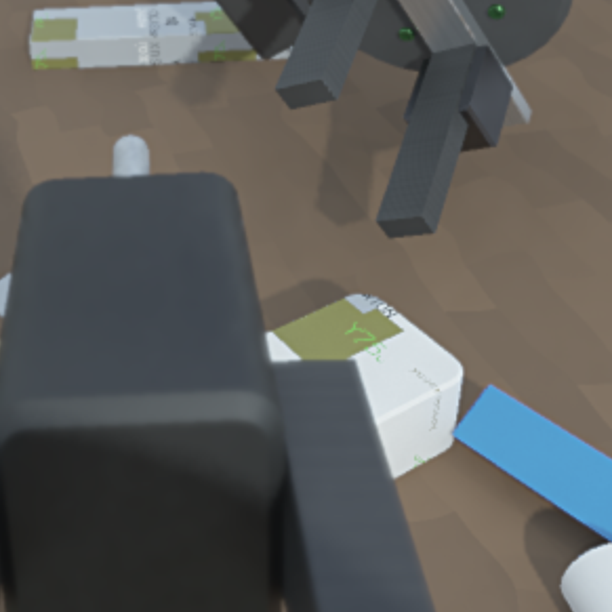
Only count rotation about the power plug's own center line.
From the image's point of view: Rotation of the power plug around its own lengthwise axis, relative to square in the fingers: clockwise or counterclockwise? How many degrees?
Counterclockwise, 2 degrees

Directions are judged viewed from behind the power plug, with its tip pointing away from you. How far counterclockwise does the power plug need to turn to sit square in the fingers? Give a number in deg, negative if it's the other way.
-2
